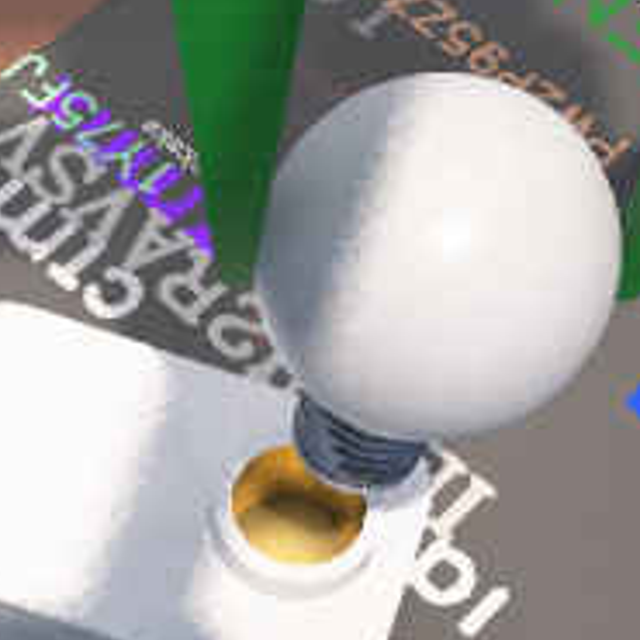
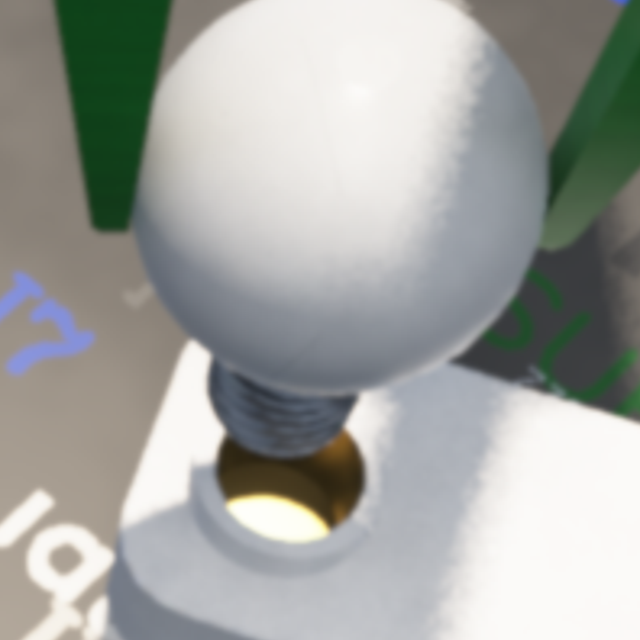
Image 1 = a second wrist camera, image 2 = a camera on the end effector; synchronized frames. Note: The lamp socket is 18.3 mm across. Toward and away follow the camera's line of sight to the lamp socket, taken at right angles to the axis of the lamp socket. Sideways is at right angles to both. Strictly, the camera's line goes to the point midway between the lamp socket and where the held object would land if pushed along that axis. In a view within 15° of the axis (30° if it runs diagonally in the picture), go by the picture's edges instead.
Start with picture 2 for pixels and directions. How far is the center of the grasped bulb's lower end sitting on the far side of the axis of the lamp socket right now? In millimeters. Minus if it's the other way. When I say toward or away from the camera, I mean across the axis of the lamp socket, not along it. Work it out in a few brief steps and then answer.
Picture 2: bottom at (280, 392), lamp socket at (290, 469)
Picture 1: bottom at (356, 436), lamp socket at (298, 504)
Let g be the gap along the axis, d the offset away from picture 2's camera, and s the offset to the right in picture 2
s ≈ -4.3 mm
In picture 2 it looks 7.5 mm out along the axis: 0.47 g + 0.88 d + 0.02 s = 7.5
In picture 1 it looks 10.0 mm out along the axis: 0.45 g - 0.89 d + 0.08 s = 10.0
Solving: g = 19.5 mm, d = -1.8 mm
So: -1.8

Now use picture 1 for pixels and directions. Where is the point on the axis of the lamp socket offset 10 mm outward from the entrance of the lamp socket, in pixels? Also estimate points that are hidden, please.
(308, 470)

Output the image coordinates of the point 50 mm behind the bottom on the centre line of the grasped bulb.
(462, 196)

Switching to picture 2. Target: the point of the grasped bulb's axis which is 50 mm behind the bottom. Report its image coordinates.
(355, 116)

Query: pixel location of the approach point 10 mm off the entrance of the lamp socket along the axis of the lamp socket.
(306, 431)

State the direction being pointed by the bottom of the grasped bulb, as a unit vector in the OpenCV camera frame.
[0.03, 0.38, 0.93]

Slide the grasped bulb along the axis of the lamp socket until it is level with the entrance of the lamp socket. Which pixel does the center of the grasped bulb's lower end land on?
(251, 469)

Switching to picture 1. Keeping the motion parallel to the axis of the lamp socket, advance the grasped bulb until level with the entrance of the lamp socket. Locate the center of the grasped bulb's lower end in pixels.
(333, 504)
